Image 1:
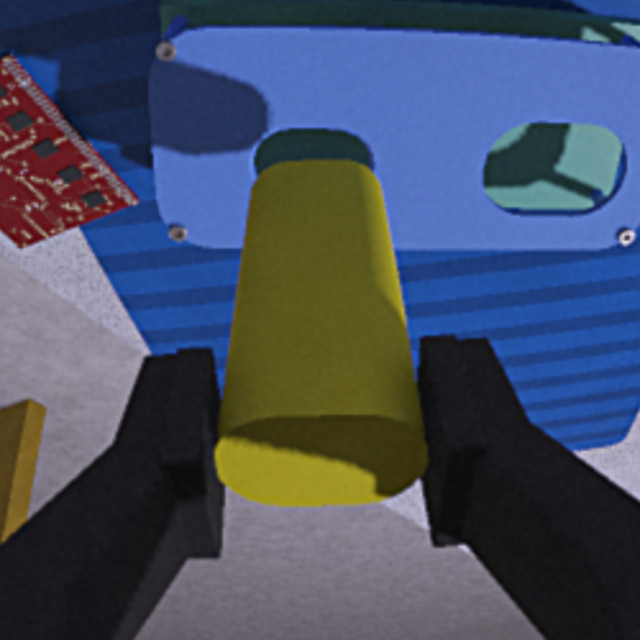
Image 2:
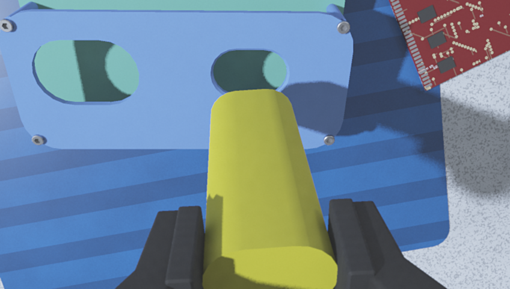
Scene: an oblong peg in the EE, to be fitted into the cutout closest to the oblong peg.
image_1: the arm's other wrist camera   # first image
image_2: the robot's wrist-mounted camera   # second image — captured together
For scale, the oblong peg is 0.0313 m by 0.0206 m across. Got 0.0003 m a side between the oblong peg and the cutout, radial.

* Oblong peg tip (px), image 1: (316, 199)
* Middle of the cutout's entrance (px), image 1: (312, 166)
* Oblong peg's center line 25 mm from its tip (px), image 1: (317, 258)
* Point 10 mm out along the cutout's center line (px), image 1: (313, 183)
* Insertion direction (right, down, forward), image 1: [-0.01, -0.53, 0.85]
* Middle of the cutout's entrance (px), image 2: (250, 74)
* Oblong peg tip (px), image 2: (251, 114)
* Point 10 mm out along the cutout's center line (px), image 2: (250, 84)
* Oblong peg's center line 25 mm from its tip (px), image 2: (255, 150)
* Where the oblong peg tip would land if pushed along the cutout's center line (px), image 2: (250, 84)
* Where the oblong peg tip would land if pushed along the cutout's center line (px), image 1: (312, 150)
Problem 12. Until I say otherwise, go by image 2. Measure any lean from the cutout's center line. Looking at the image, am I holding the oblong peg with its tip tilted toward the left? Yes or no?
Yes
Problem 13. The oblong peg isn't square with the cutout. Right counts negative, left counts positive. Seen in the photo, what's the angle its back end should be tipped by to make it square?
1.6°
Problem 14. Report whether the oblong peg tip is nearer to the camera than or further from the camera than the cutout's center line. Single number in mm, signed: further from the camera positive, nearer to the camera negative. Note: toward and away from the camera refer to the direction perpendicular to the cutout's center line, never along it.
5
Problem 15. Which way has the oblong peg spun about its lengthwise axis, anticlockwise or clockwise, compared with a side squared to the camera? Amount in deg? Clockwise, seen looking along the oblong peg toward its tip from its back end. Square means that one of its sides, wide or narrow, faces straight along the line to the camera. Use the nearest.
Clockwise, 3.0°
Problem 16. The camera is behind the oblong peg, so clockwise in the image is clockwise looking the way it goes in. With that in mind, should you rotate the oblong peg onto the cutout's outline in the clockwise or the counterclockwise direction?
Rotate it in the clockwise direction.
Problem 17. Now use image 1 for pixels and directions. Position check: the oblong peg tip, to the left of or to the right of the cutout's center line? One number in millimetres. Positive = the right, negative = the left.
0
